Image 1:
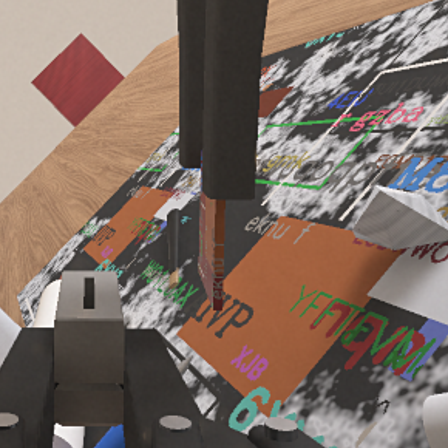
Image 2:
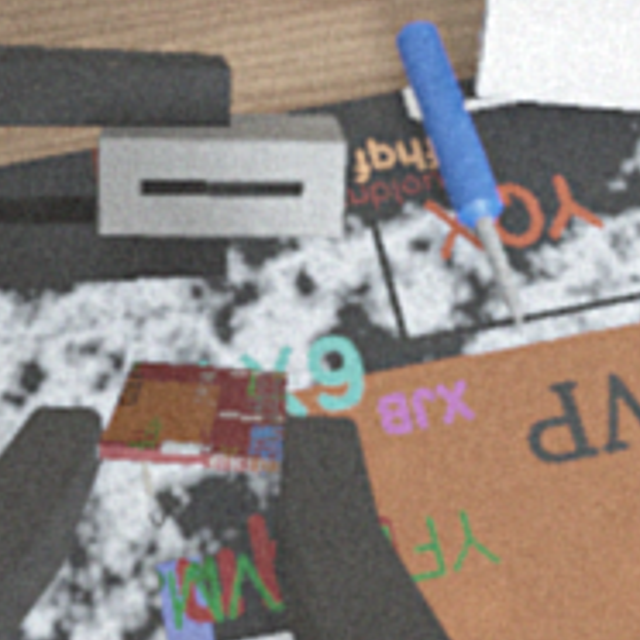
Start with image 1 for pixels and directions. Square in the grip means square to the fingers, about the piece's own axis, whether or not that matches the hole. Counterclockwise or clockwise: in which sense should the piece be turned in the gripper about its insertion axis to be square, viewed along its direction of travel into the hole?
Counterclockwise

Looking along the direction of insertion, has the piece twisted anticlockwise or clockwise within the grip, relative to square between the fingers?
clockwise

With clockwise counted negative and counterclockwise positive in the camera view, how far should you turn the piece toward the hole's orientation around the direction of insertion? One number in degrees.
+3°

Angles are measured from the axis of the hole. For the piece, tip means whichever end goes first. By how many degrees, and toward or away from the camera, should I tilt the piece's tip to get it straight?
4 degrees, toward the camera.

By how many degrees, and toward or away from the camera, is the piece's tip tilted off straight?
4 degrees, away from the camera.

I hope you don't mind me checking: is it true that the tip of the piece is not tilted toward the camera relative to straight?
Yes

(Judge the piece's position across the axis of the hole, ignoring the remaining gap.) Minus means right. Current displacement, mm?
-29 mm

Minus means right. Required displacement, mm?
29 mm

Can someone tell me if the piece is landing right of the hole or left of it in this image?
It's landing right of it.
